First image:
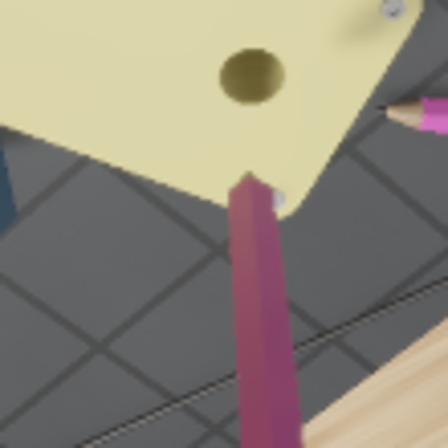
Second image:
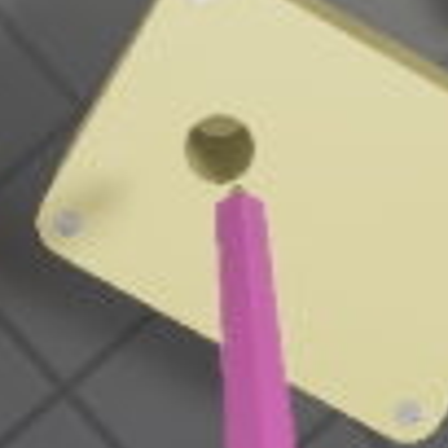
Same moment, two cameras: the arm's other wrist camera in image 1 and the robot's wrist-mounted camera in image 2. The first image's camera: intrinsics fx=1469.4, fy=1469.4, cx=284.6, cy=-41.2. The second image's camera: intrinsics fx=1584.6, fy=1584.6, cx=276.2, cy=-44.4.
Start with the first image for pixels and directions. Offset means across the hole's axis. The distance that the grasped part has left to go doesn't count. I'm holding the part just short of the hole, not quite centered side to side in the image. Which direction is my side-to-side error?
Leftward.
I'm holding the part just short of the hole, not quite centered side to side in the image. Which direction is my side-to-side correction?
Rightward.
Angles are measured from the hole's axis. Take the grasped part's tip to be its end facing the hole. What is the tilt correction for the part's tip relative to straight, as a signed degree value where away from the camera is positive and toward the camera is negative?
-11.8°
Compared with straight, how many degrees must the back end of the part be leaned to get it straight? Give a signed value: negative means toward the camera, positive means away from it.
+11.8°
